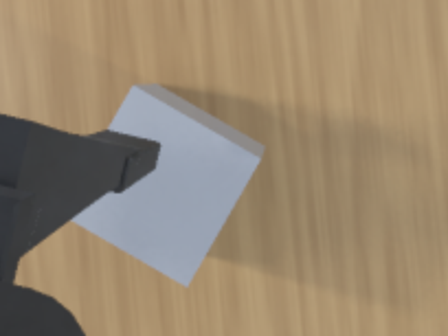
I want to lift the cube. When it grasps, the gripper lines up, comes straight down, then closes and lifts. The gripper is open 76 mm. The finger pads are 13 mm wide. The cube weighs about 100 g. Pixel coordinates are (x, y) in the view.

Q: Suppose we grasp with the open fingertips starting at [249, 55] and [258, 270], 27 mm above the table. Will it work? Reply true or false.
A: false
